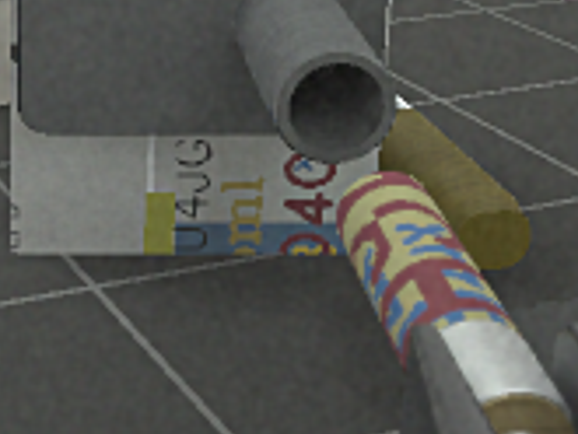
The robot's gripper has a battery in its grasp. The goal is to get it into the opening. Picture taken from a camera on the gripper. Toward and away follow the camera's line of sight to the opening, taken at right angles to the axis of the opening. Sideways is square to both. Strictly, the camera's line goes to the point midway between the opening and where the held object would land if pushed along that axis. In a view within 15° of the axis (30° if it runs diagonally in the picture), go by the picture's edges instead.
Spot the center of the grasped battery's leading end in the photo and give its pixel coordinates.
(383, 214)

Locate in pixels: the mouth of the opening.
(336, 108)

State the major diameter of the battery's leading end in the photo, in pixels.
94 px

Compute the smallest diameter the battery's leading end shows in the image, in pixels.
83 px

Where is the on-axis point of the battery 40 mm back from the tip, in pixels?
(499, 420)

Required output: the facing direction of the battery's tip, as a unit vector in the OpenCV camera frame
[0.00, -0.31, 0.95]

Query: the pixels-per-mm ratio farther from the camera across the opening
7.6

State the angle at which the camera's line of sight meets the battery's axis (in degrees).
28°

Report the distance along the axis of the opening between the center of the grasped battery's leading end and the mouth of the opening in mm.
22 mm

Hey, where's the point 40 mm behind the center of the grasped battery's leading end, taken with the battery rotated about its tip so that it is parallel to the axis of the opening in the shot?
(499, 420)

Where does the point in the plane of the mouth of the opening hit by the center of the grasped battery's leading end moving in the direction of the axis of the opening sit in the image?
(340, 139)

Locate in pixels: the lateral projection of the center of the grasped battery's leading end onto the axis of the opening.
(378, 179)

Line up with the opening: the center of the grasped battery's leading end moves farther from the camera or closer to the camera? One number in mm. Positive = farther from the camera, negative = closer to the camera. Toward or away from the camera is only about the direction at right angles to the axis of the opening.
-4

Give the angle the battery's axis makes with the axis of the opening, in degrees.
0°
